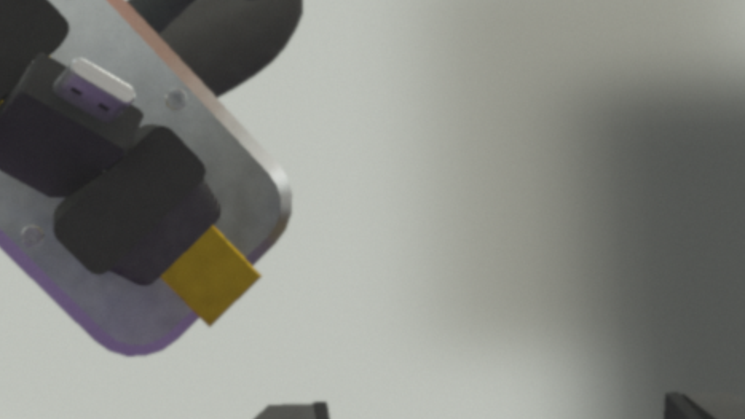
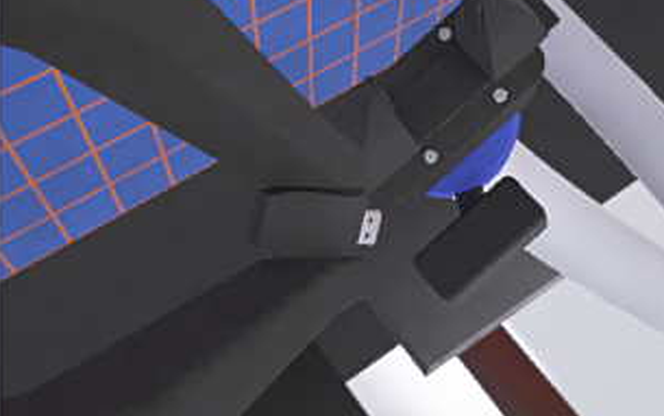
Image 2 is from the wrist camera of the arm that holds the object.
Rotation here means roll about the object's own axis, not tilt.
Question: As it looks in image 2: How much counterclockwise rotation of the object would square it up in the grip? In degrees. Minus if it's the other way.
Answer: 17
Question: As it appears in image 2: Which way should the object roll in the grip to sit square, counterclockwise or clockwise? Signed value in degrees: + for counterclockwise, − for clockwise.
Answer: 17
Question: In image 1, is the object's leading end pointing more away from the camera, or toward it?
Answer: Toward
